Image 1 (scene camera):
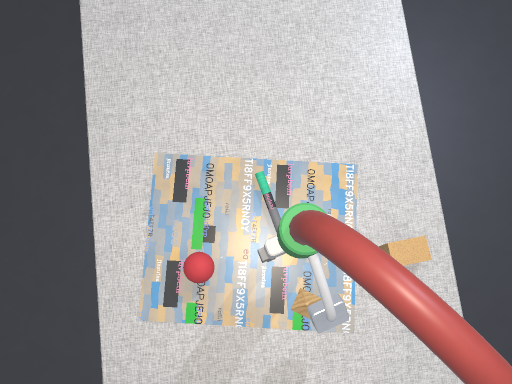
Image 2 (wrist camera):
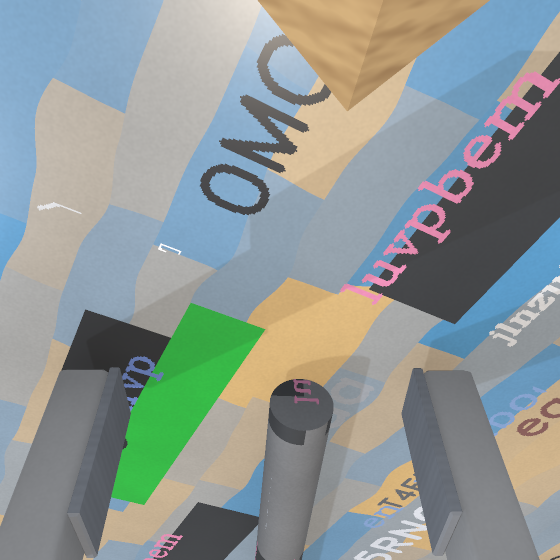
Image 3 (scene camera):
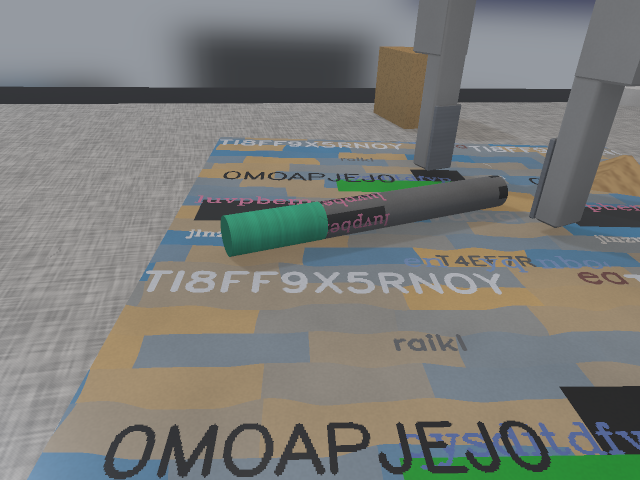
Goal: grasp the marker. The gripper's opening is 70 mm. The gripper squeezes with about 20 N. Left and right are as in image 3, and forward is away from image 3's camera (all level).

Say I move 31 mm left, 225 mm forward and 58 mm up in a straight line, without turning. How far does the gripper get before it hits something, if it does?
About 172 mm
